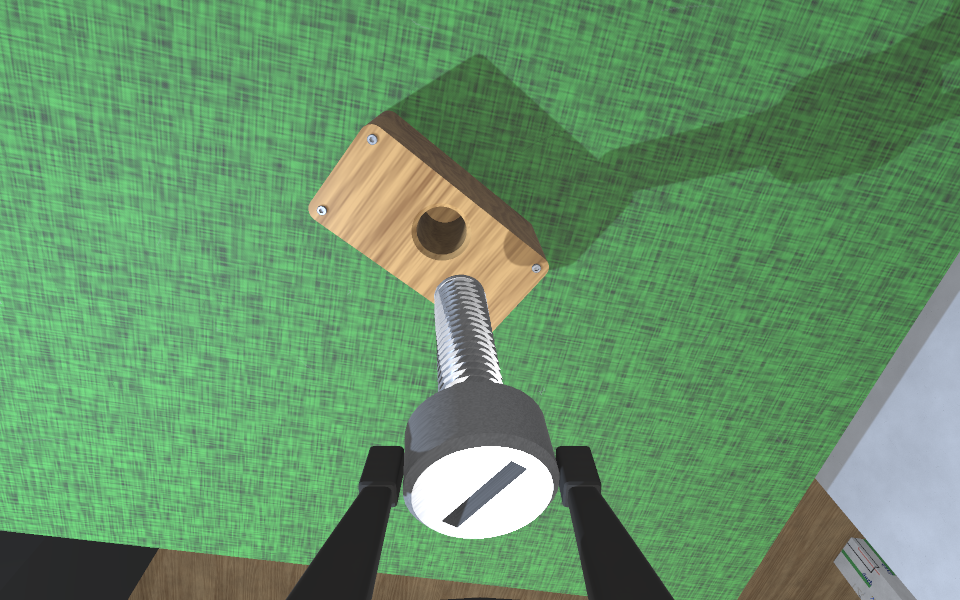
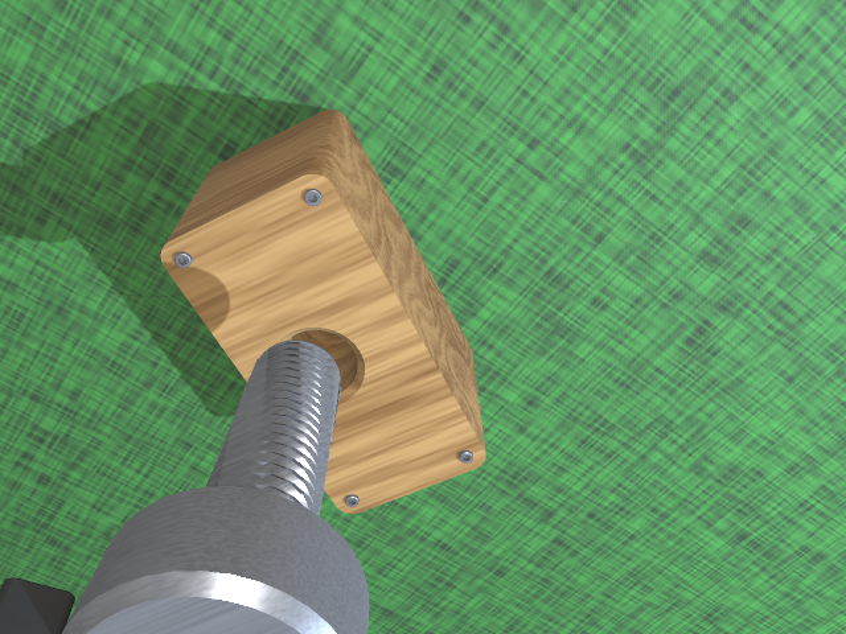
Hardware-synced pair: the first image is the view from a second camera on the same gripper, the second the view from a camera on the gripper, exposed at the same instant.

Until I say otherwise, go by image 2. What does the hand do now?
Tilt the held bolt's rear end 8° to the far side, pivoting on its tip. Move the held bolt 4.1 mm right and 16.7 mm to the far side. Then guide it straight in.
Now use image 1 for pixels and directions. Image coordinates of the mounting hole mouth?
[441, 232]
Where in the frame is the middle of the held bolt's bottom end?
[459, 295]
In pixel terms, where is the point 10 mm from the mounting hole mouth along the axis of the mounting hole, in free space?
[440, 240]
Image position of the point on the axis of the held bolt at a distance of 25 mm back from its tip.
[464, 334]
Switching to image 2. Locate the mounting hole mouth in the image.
[316, 368]
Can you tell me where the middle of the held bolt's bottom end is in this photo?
[297, 378]
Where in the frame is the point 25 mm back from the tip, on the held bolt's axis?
[281, 435]
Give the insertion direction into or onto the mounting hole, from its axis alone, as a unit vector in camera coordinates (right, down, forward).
[0.00, -0.50, 0.87]
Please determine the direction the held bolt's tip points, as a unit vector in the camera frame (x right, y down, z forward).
[0.00, -0.37, 0.93]
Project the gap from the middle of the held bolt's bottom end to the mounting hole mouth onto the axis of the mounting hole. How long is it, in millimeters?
30.3 mm
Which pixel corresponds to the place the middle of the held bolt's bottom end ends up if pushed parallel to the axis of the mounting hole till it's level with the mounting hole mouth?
[311, 311]
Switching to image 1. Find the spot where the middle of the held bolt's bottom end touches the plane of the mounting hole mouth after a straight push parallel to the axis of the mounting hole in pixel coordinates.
[459, 266]
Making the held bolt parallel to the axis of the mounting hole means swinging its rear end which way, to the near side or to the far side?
near side
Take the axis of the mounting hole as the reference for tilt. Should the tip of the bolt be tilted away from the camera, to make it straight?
Yes
